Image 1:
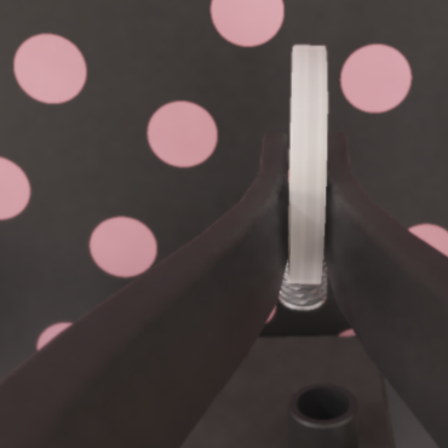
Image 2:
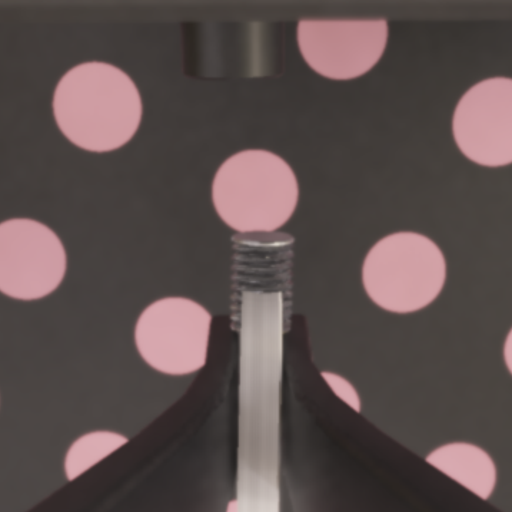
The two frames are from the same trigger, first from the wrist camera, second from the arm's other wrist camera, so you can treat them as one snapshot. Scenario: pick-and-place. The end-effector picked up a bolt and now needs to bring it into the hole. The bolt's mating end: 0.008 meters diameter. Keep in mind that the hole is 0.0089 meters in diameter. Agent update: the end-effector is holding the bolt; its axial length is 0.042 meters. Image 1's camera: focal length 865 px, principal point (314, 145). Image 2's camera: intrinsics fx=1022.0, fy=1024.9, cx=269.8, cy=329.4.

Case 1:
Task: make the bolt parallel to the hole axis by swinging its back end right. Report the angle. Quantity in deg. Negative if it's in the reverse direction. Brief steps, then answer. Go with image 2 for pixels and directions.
Tip at (263, 235)
30 mm back along its center line: (257, 458)
If it were straight, that would be at (265, 452)
The difference has a component of 8.0 px left
At about 7.47 px/mm, that's 8.0 / 7.47 = 1.1 mm
Its back end leans asin(1.1 / 30) = 2° that way, so its tip points right
Final answer: 2
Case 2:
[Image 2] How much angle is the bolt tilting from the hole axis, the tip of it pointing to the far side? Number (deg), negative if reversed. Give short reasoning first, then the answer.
Tip at (263, 235)
30 mm back along its center line: (257, 458)
If it were straight, that would be at (265, 452)
The difference has a component of 6.6 px to the near side
At about 3.41 px/mm, that's 6.6 / 3.41 = 1.9 mm
Its back end leans asin(1.9 / 30) = 4° that way, so its tip points to the far side
Final answer: 4
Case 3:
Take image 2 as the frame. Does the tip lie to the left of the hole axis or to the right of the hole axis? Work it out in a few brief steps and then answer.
Tip at (263, 235), hole at (233, 75)
Gap along the axis ≈ 19.6 mm
Pushed straight in, it lands at (261, 74)
Its miss has a component of 28.0 px right
Scale that way ≈ 8.5 px/mm
Offset = 28.0 / 8.5 = 3.3 mm
Final answer: Right
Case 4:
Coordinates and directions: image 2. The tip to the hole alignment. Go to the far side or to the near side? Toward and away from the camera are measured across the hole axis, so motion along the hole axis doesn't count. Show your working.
Image 2: tip at (263, 235), hole at (233, 75)
Image 1: tip at (302, 297), hole at (323, 403)
Let g be the gap along the axis, d the offset away from image 2's camera, and s the offset to the right in image 2
s ≈ 3.3 mm
In image 2 it looks 19.4 mm out along the axis: 0.99 g - 0.1 d = 19.4
In image 1 it looks 16.6 mm out along the axis: 0.8 g + 0.59 d - 0.01 s = 16.6
Solving: g = 19.7 mm, d = 1.4 mm
Final answer: Near side
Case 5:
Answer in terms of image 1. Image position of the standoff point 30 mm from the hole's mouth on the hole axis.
(322, 243)
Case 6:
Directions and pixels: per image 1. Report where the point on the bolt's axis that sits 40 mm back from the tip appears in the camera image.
(309, 62)
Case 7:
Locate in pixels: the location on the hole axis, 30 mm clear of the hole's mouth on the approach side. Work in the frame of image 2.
(237, 318)
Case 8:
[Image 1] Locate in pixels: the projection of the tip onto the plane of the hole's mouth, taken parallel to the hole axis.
(303, 398)
